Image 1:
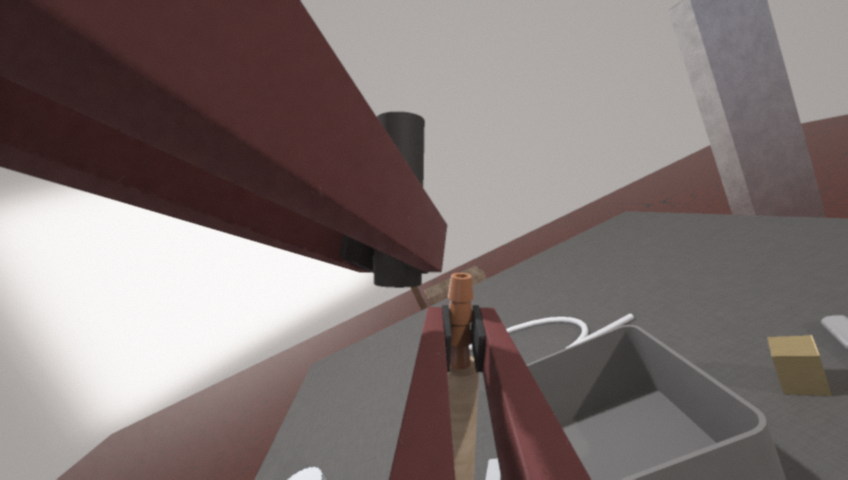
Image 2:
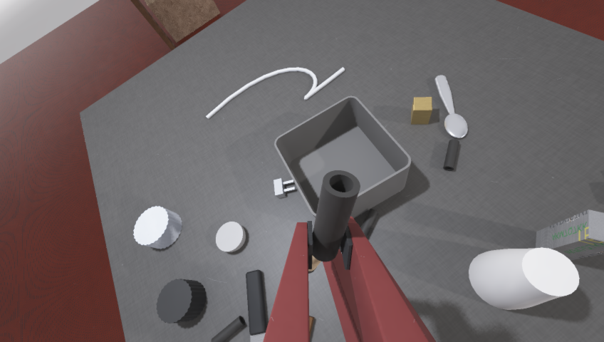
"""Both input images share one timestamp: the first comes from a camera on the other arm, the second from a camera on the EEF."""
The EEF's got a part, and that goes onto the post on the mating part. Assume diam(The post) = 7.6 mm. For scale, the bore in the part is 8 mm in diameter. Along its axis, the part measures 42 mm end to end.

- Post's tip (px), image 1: (461, 275)
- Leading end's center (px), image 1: (397, 284)
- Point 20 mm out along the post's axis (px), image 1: (463, 206)
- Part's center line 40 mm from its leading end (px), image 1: (400, 127)
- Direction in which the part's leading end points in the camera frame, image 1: [-0.02, 1.00, 0.02]
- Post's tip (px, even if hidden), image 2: (341, 213)
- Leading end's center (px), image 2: (323, 249)
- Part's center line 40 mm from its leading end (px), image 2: (340, 186)
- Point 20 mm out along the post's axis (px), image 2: (355, 192)
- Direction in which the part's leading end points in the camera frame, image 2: [-0.09, 0.71, 0.70]
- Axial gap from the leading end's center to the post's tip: 1.3 mm
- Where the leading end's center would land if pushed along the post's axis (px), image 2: (323, 249)
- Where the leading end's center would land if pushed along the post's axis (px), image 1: (397, 289)

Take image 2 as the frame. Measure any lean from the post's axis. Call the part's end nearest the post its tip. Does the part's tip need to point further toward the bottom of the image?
No

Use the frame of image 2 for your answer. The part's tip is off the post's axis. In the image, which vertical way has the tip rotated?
Down

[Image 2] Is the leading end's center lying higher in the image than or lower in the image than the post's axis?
Lower

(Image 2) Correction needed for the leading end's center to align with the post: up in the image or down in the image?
Up

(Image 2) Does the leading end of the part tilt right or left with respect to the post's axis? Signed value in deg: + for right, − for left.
5

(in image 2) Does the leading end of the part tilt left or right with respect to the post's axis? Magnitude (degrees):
Right, 5°

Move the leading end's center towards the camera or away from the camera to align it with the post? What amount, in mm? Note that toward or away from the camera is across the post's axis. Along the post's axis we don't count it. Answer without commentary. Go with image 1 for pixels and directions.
Away, 12.4 mm

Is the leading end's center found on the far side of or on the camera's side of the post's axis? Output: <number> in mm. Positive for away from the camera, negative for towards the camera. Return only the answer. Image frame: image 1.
-12.4
